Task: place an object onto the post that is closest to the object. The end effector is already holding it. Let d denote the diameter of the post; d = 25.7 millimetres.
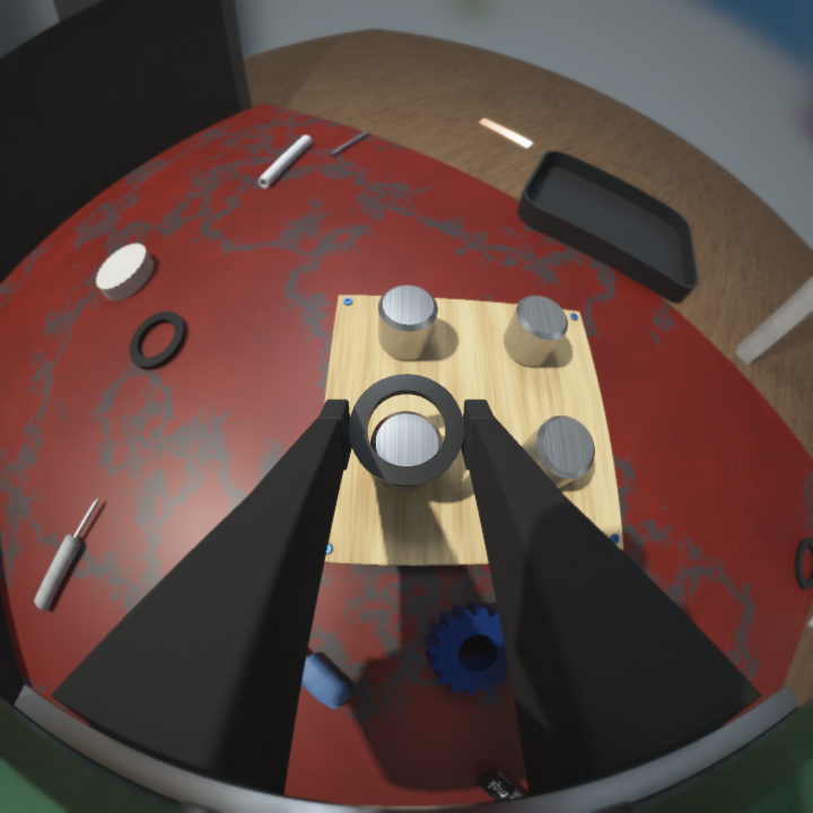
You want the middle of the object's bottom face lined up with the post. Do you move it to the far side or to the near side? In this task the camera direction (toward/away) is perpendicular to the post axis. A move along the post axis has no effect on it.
Near side

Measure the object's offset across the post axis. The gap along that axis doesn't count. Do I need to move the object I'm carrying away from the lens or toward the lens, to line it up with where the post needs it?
I need to move it toward the lens.

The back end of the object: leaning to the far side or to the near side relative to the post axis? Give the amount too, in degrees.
Near side, 5°

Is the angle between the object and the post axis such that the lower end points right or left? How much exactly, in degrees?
Right, 2°

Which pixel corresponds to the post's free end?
(407, 442)

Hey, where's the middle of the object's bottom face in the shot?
(406, 430)

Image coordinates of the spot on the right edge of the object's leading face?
(462, 438)

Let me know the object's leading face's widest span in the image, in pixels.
112 px

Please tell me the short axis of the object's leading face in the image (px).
107 px

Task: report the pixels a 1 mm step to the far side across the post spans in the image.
2.7

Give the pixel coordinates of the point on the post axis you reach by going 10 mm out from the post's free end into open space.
(408, 432)

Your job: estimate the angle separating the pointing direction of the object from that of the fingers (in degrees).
44°

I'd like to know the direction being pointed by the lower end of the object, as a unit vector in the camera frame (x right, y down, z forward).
[0.00, 0.33, 0.94]

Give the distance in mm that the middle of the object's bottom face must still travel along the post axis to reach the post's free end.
4.0 mm

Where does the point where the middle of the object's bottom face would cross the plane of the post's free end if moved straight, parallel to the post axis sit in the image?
(405, 434)

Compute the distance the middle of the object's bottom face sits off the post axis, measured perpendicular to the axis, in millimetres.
3.0 mm
